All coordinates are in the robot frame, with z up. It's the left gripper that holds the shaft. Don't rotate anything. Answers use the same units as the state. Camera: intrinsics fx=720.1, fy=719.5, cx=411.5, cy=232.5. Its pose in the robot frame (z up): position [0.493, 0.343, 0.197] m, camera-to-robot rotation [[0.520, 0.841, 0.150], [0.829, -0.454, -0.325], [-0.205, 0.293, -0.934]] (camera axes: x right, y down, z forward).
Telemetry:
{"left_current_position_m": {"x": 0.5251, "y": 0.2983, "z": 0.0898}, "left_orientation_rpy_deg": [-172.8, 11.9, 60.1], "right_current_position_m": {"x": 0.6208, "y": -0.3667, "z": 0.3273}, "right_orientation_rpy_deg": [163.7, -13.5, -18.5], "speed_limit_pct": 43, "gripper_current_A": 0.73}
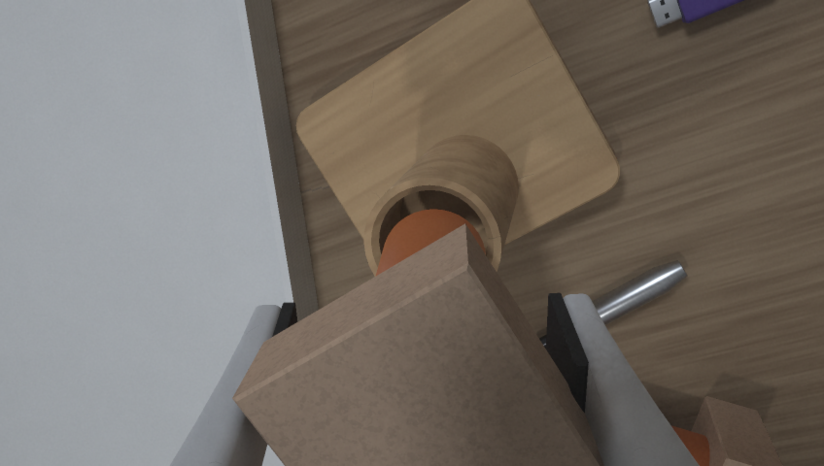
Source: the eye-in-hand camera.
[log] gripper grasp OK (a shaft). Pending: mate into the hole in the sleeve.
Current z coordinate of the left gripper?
0.0898

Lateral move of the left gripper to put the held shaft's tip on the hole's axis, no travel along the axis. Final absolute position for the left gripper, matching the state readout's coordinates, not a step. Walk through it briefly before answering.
Now at {"x": 0.5251, "y": 0.2983, "z": 0.0898}
Move by {"x": -0.0018, "y": -0.0007, "z": 0.0000}
x: 0.5251 - 0.0018 = 0.5233
y: 0.2983 - 0.0007 = 0.2976
z: 0.0898 + 0.0000 = 0.0898
Answer: {"x": 0.5233, "y": 0.2976, "z": 0.0898}

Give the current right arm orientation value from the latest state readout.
[163.7, -13.5, -18.5]

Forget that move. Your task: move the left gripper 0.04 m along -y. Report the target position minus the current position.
{"x": 0.0000, "y": -0.0400, "z": 0.0000}
